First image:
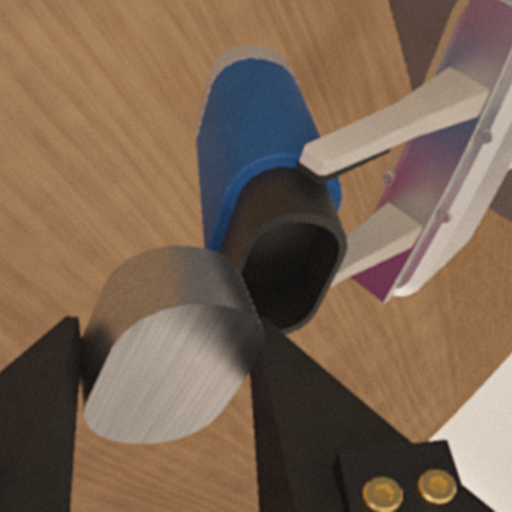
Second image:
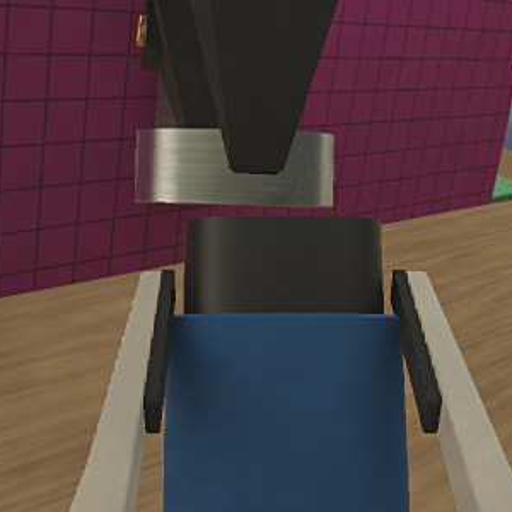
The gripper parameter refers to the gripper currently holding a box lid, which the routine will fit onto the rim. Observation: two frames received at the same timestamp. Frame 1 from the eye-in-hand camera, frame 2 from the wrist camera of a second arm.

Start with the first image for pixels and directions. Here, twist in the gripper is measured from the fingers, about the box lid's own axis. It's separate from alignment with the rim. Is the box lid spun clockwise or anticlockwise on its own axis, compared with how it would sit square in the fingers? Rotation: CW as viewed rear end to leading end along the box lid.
Clockwise

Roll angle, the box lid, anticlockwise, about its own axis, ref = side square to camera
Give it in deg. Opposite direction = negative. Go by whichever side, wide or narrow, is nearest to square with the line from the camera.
-29
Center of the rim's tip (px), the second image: (282, 225)
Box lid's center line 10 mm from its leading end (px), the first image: (166, 361)

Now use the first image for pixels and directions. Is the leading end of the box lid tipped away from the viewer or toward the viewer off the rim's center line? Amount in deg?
2 degrees toward
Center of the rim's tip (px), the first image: (283, 281)

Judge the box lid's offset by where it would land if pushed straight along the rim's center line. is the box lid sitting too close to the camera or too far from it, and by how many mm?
too far from the camera, 0.7 mm

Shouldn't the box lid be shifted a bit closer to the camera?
Yes
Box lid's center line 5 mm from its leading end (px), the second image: (234, 181)
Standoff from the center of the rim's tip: 8.6 mm
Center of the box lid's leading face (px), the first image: (157, 324)
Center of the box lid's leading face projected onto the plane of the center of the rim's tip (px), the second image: (233, 242)

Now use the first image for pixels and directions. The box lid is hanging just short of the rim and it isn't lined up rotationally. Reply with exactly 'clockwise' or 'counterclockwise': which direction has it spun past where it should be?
clockwise
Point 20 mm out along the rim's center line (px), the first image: (298, 350)
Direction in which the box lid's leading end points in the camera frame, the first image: [-0.19, -0.53, 0.83]

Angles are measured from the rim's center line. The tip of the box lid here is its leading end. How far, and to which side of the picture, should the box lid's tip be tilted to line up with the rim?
11° to the right
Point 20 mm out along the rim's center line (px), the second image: (281, 124)
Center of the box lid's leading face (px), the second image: (233, 204)
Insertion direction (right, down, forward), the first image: [0.00, -0.53, 0.85]
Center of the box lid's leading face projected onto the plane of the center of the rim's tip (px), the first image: (158, 295)

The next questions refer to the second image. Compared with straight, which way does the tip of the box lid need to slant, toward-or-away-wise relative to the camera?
Toward the camera

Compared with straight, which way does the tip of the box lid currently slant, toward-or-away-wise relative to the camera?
Away from the camera
